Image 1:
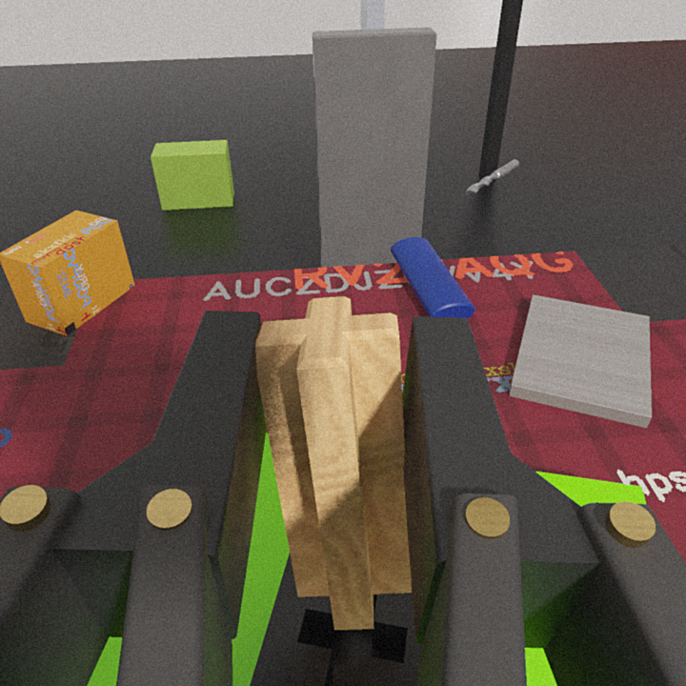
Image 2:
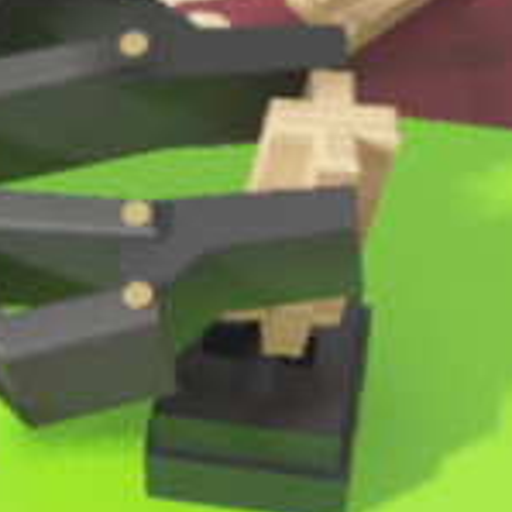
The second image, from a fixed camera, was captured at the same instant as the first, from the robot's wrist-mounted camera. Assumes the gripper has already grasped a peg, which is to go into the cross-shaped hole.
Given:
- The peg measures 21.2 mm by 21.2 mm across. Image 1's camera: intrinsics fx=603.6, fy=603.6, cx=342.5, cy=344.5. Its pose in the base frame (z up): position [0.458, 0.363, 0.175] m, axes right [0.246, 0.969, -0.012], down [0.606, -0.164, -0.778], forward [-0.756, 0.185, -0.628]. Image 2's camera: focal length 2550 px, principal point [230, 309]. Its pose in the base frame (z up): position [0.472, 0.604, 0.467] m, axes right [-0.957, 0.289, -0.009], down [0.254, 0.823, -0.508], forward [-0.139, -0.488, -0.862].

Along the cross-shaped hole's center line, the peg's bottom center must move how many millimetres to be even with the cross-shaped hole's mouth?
13.7 mm
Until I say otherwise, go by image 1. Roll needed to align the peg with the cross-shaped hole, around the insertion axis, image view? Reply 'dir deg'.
cw 10.4
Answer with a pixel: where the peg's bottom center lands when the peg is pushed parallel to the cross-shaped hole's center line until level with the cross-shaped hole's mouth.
[355, 618]
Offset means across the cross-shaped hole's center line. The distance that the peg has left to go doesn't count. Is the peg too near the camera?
No
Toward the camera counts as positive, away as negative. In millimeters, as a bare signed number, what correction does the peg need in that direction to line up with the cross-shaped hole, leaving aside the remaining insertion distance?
3.4
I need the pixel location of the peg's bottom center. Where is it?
[355, 582]
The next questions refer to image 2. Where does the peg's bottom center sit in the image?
[278, 309]
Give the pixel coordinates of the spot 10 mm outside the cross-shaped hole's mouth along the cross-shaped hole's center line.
[259, 318]
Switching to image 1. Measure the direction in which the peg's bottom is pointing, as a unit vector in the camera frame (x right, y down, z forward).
[0.09, 0.87, 0.48]
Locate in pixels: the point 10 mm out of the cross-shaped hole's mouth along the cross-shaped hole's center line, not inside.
[352, 610]
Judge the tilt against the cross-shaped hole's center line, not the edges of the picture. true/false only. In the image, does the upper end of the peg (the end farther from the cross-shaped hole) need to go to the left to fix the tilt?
false
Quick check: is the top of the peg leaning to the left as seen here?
Yes.
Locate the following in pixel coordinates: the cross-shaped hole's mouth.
[352, 635]
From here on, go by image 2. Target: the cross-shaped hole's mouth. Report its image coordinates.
[259, 345]
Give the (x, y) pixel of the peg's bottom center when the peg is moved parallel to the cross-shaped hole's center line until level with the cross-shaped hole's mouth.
[277, 346]
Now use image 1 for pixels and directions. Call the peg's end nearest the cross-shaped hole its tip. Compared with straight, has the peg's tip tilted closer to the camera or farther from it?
Closer to the camera.
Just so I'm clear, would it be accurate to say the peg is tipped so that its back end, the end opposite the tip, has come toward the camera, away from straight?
No
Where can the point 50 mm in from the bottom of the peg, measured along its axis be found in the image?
[329, 358]
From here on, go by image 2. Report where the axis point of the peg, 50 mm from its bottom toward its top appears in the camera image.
[330, 137]
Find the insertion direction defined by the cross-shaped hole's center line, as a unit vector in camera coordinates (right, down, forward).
[0.01, 0.51, 0.86]
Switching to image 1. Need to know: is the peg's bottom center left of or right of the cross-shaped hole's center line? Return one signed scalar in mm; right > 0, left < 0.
0.4
